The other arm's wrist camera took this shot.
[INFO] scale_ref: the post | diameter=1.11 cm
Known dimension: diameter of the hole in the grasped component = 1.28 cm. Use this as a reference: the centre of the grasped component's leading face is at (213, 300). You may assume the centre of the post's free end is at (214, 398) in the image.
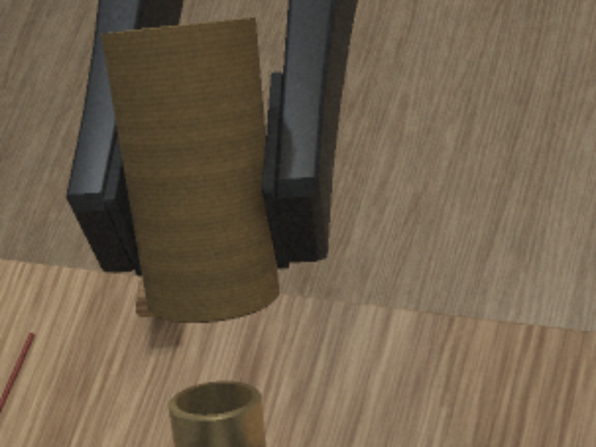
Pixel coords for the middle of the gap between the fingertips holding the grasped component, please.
(199, 237)
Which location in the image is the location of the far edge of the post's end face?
(212, 381)
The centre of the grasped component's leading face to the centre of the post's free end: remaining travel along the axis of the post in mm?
10.1 mm
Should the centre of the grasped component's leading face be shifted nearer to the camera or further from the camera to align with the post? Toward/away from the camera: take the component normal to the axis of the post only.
Nearer
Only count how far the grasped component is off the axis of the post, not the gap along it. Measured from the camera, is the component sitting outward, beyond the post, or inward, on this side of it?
Outward
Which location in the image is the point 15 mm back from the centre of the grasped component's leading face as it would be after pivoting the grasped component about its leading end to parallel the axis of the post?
(198, 169)
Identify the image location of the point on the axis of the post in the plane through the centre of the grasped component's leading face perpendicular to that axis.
(204, 316)
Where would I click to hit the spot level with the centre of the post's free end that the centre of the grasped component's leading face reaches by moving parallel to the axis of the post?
(223, 378)
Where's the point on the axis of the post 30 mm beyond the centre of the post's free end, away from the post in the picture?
(180, 127)
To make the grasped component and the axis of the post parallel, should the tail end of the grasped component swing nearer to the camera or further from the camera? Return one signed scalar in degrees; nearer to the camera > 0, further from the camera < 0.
-2.1
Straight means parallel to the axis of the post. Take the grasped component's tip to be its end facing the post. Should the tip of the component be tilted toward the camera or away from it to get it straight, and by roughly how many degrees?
Toward the camera, 2.1°
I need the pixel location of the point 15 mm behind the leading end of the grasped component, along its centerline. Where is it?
(197, 170)
